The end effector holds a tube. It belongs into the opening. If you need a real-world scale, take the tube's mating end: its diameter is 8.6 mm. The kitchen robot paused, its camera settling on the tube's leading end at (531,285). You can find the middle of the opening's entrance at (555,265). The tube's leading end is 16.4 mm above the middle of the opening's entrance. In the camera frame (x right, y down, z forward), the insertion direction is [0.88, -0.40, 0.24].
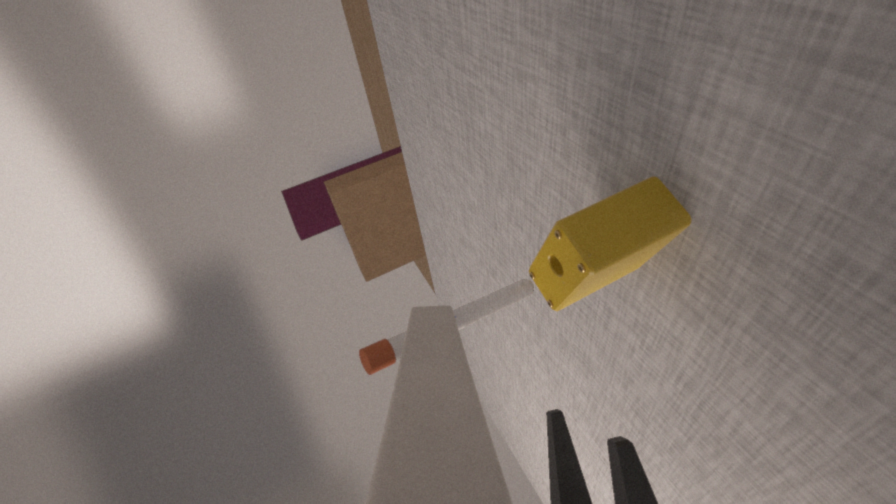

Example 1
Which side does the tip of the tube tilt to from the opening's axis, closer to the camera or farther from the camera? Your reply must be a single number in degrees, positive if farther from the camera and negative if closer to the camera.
18
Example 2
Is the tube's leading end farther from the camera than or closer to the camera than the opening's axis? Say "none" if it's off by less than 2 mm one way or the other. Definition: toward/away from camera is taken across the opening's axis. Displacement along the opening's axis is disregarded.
none
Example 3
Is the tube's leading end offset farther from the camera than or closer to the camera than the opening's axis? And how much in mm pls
0.6 mm closer
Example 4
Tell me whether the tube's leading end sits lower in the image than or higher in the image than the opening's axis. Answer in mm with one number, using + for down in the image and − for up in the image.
3.0
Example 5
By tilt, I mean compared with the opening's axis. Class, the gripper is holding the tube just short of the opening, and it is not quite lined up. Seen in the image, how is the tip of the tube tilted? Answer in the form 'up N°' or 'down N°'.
down 2°
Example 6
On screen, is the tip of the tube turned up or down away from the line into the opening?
down
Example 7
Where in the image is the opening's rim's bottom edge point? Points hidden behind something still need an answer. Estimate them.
(560,275)
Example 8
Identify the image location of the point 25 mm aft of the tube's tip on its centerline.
(492,303)
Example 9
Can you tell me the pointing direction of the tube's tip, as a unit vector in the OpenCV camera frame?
[0.80, -0.29, 0.52]
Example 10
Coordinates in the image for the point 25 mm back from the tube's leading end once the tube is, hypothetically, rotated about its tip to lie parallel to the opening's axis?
(486,307)
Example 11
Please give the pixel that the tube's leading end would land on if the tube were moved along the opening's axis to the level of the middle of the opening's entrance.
(559,271)
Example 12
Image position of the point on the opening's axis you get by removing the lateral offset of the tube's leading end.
(527,279)
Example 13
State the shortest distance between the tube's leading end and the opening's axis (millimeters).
3.1
